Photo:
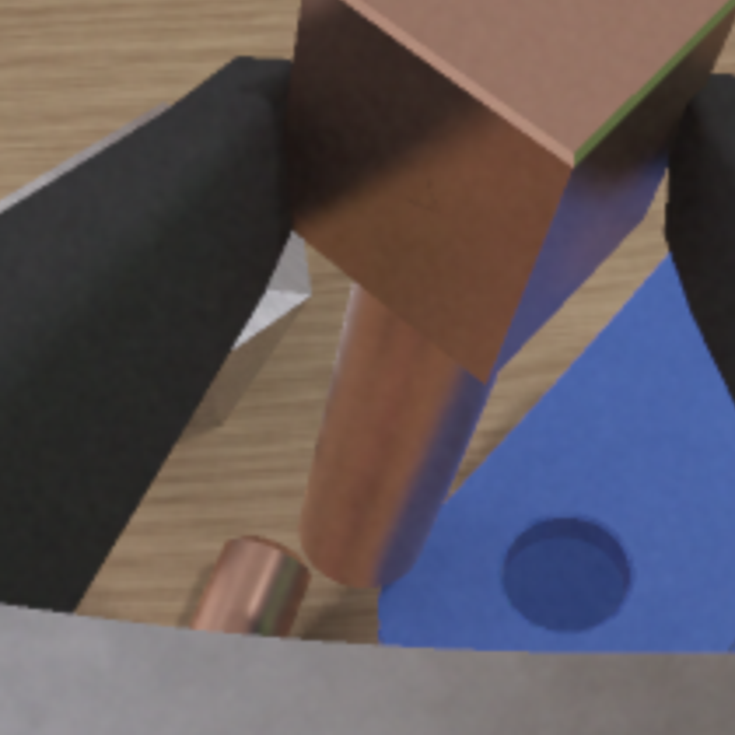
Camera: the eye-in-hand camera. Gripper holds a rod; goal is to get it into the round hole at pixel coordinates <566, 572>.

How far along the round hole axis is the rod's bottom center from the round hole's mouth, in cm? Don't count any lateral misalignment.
0.5 cm

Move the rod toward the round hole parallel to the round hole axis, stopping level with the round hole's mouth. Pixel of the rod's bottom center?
(361, 550)

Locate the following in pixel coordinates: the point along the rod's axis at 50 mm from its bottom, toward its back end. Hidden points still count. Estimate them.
(425, 334)

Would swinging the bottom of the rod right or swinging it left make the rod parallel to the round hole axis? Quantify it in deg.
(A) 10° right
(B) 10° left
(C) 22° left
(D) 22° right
A

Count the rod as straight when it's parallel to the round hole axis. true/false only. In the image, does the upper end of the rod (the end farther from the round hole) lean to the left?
false

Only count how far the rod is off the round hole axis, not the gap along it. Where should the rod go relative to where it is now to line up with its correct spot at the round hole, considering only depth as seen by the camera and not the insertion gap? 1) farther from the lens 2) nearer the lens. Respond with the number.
2

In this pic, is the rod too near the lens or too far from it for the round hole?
Too far

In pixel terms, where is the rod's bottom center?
(359, 536)

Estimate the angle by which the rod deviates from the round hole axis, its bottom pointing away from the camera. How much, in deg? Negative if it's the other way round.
0

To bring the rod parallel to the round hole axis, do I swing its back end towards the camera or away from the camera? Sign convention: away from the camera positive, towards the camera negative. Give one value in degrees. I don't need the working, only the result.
0

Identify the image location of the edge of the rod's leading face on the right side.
(407, 541)

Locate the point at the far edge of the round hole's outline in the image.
(566, 516)

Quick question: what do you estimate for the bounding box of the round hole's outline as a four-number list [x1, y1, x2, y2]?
[502, 516, 630, 630]

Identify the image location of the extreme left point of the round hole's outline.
(502, 571)

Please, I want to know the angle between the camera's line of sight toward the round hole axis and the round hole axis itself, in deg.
22°
